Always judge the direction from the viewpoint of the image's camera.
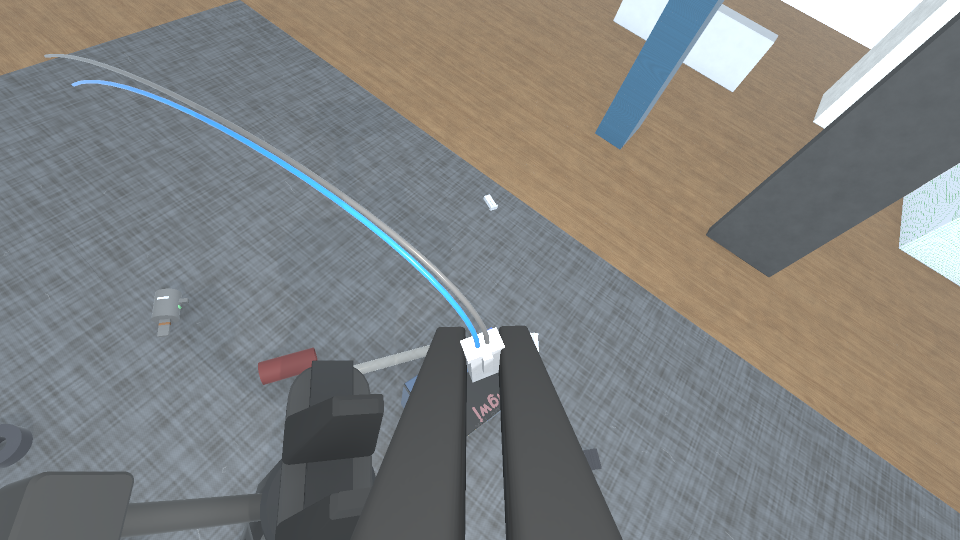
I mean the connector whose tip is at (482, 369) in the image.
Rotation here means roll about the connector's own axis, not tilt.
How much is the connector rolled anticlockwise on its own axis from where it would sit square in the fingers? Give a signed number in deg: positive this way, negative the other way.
21

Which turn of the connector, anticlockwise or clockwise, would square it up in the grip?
Clockwise
